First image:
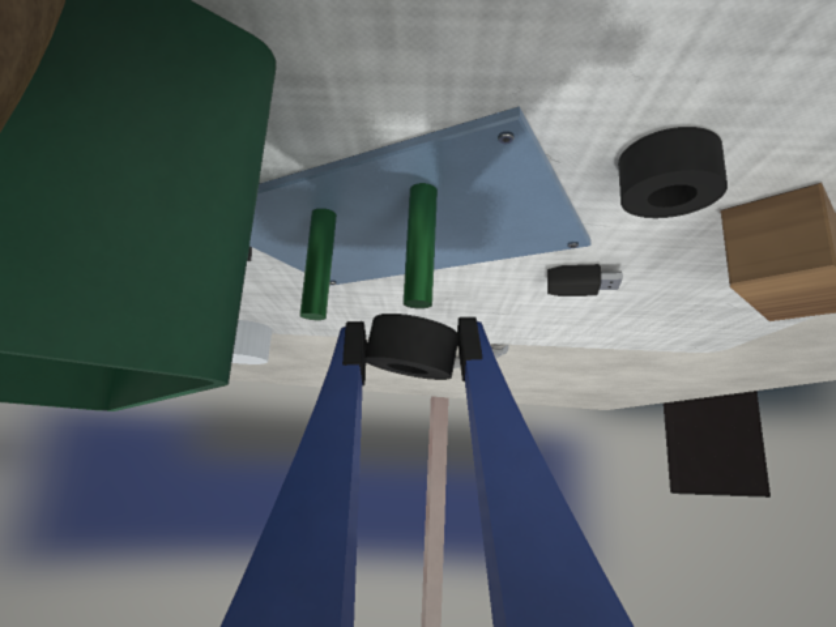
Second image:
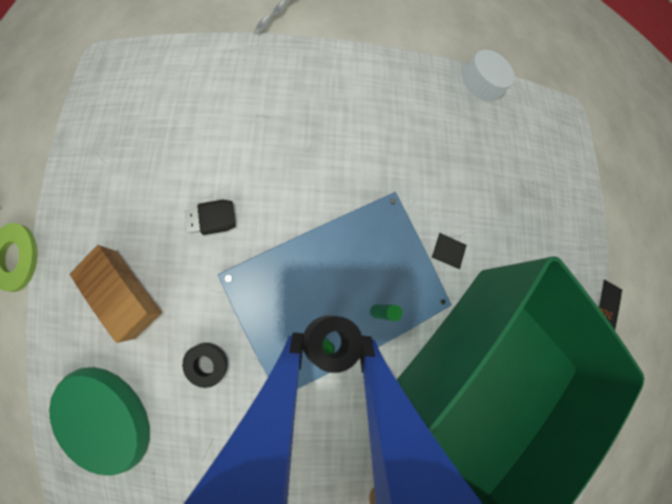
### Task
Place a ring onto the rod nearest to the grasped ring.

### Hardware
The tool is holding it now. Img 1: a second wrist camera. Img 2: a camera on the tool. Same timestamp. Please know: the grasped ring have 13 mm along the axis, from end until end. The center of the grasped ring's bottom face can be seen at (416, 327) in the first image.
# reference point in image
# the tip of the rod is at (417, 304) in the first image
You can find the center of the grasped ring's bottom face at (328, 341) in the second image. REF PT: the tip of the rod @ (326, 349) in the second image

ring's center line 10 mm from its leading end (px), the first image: (409, 359)
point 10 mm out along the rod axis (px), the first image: (415, 337)
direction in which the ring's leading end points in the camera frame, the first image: [0.19, -0.94, 0.26]
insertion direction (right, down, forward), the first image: [0.05, -0.96, 0.27]
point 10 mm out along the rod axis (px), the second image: (328, 351)
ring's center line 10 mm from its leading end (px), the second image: (334, 344)
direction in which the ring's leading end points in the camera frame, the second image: [-0.29, 0.13, 0.95]
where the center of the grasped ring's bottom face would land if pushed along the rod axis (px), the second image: (327, 340)
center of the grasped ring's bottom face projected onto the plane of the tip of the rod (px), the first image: (417, 308)
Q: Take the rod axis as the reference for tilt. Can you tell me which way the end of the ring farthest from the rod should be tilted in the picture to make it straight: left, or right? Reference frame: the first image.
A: Right
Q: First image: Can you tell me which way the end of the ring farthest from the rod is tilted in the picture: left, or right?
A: Left
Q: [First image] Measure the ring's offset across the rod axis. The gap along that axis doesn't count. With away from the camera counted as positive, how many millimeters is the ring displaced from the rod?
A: 4 mm
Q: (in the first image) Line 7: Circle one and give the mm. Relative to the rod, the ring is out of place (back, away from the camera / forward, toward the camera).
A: Back, away from the camera, 4 mm
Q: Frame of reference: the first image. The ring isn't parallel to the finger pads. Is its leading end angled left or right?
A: right
